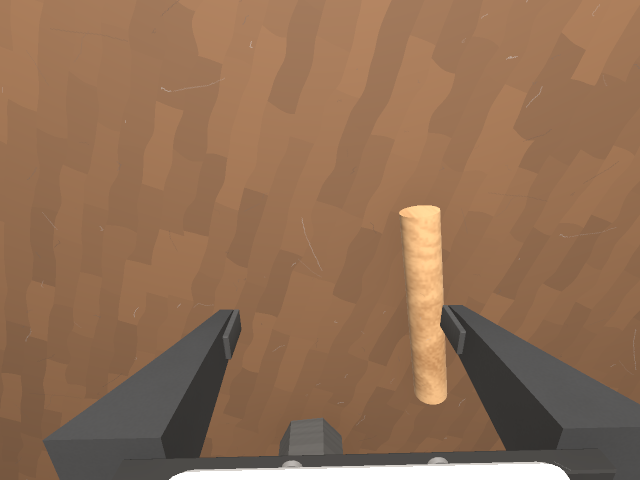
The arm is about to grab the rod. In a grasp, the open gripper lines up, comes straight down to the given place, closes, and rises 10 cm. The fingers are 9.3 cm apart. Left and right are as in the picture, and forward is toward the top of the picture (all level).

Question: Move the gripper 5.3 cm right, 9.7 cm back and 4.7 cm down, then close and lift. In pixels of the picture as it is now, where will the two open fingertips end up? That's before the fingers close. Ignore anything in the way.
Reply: (342, 397) and (473, 394)

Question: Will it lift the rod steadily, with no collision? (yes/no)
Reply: no

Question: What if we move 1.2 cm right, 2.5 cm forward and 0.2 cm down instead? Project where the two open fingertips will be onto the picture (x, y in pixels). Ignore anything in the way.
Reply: (264, 267) and (474, 263)

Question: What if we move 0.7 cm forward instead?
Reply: (239, 307) and (442, 302)

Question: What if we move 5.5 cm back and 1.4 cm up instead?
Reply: (244, 431) and (436, 427)
